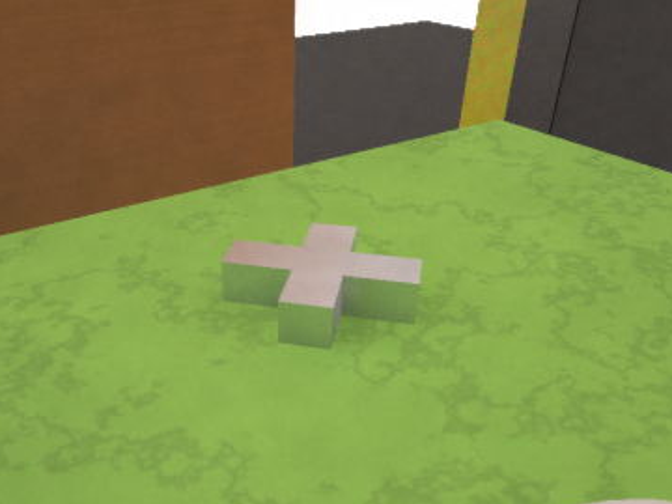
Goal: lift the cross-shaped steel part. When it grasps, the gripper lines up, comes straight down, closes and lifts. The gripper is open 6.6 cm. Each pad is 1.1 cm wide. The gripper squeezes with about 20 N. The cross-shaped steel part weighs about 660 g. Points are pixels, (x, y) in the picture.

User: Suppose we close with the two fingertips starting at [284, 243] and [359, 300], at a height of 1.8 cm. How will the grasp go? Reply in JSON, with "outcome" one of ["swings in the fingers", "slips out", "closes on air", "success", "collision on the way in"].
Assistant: {"outcome": "success"}
